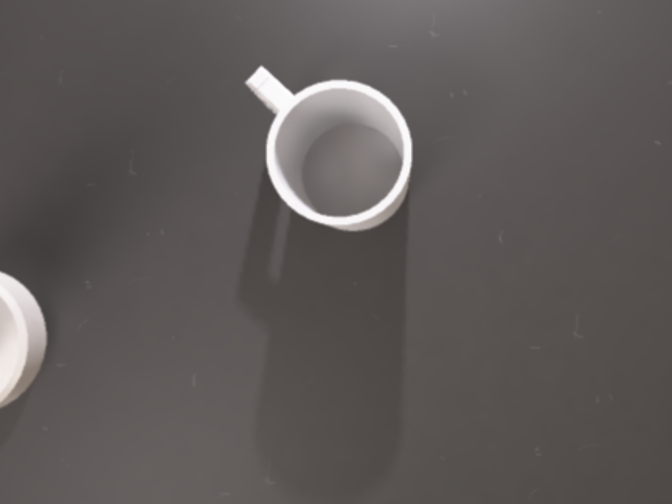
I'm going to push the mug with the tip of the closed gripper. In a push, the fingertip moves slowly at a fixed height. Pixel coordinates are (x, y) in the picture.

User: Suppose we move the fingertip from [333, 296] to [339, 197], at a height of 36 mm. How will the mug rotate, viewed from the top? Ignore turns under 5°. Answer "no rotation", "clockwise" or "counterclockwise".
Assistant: no rotation

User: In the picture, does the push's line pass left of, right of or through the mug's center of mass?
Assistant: Through it

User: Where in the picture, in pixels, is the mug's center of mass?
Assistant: [340, 159]

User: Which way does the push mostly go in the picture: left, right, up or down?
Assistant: up
